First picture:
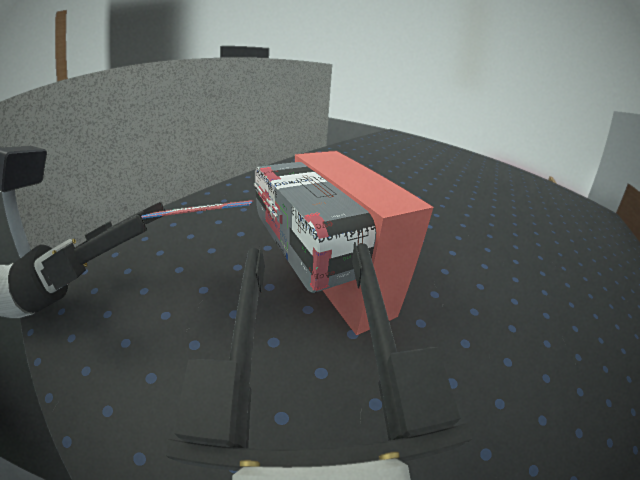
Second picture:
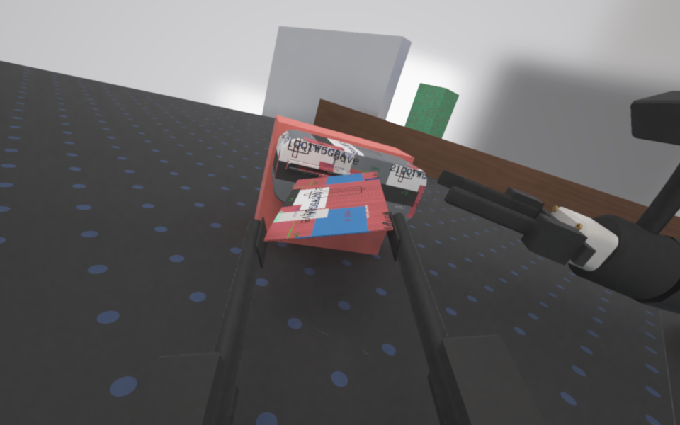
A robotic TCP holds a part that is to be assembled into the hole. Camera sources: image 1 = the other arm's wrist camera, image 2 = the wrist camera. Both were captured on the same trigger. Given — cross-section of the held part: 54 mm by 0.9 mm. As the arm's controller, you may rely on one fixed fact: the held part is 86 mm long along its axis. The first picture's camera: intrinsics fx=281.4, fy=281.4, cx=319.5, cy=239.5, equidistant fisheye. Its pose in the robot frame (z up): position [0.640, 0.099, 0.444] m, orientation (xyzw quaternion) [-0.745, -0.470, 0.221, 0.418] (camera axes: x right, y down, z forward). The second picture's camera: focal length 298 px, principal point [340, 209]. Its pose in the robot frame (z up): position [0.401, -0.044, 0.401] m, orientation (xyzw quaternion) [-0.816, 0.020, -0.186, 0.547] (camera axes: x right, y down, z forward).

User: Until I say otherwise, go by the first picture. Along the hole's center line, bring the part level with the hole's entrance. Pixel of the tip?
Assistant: [266, 199]
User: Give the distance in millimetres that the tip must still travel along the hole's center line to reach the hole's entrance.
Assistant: 11.2 mm
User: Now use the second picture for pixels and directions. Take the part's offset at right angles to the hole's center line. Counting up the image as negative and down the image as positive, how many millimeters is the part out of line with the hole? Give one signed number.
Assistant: -1.5 mm
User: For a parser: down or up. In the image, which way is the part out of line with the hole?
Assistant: up
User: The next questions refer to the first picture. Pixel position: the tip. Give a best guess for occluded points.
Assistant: [251, 202]
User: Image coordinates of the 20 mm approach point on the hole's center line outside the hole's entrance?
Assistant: [239, 206]
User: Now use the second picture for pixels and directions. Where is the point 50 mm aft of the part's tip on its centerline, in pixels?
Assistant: [332, 203]
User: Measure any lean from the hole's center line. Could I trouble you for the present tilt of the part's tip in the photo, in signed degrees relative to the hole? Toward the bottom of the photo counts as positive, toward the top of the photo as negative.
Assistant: +2°
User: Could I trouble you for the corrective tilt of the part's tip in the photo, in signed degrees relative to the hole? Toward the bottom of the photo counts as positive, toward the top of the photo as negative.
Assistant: -2°
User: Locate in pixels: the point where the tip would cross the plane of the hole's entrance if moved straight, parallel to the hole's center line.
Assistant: [333, 171]
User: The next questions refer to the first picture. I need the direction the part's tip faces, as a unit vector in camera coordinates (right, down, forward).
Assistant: [0.98, -0.11, 0.18]
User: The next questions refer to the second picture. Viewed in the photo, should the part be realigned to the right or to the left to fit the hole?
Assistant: Left
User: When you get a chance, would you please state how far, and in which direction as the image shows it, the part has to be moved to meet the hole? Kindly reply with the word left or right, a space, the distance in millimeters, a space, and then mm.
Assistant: left 3.3 mm
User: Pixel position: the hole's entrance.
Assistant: [329, 173]
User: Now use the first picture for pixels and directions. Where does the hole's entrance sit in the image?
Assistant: [265, 201]
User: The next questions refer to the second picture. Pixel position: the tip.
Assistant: [337, 176]
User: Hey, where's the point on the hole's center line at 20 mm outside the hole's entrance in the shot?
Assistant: [335, 182]
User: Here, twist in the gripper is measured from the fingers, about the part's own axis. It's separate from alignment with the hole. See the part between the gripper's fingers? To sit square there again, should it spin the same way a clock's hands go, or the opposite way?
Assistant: It should spin the same way as a clock's hands, by 6°.
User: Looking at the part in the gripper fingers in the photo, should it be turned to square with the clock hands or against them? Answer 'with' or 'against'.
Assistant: with
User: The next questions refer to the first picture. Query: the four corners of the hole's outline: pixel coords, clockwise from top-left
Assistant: [255, 186], [278, 216], [278, 220], [255, 189]
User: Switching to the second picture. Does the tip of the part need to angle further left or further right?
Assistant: Further left
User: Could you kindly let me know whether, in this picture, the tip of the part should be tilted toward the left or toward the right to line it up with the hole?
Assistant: The tip should be tilted toward the left.
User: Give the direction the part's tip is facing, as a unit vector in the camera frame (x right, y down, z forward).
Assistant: [0.04, -0.39, 0.92]
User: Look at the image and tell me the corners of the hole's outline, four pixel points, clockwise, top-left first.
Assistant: [290, 163], [365, 180], [364, 183], [289, 167]
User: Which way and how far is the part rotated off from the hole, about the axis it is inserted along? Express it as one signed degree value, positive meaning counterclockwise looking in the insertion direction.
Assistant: +24°
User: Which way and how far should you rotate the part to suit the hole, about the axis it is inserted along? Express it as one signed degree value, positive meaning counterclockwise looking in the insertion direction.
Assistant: -24°
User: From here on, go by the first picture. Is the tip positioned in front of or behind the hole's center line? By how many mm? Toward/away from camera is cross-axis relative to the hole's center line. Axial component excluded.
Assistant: in front, 3.5 mm
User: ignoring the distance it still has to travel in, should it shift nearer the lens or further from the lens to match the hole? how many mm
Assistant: further from the lens, 3.5 mm
